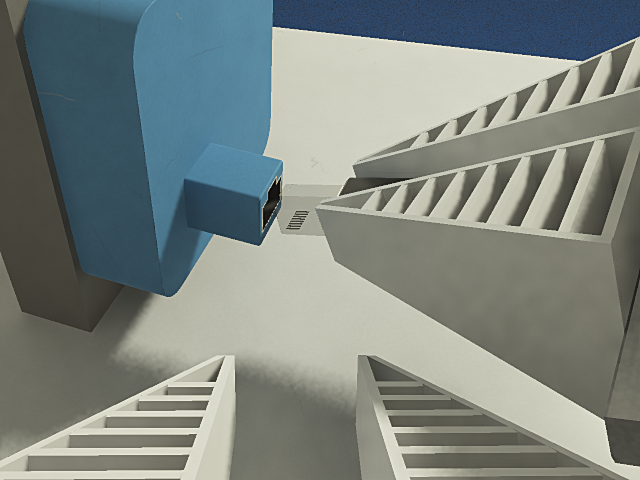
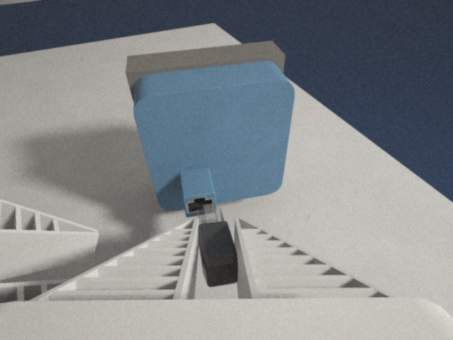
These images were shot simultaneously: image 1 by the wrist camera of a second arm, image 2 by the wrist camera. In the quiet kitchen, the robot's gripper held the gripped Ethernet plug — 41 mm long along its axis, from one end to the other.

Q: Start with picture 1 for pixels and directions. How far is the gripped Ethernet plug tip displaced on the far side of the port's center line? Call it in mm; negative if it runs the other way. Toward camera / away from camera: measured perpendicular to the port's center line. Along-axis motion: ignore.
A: 5.2

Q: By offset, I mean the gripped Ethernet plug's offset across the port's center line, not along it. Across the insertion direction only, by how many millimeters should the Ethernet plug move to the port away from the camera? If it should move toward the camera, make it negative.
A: -5.2 mm
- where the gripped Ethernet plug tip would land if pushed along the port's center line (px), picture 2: (208, 209)
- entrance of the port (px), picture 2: (200, 205)
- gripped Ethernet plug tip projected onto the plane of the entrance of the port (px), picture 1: (276, 206)

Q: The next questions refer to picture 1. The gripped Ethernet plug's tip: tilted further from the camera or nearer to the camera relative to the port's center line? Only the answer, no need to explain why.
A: further
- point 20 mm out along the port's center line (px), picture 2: (206, 239)

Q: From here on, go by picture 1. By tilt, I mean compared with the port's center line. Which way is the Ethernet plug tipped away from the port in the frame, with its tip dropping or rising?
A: dropping

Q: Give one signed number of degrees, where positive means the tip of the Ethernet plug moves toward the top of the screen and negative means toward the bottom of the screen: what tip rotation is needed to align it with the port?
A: 11.4
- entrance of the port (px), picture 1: (271, 203)
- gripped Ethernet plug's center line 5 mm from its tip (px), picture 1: (305, 209)
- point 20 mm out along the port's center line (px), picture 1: (353, 224)
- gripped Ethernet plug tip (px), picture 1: (286, 208)
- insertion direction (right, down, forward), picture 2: [-0.20, -0.66, 0.73]
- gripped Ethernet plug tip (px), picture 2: (208, 213)
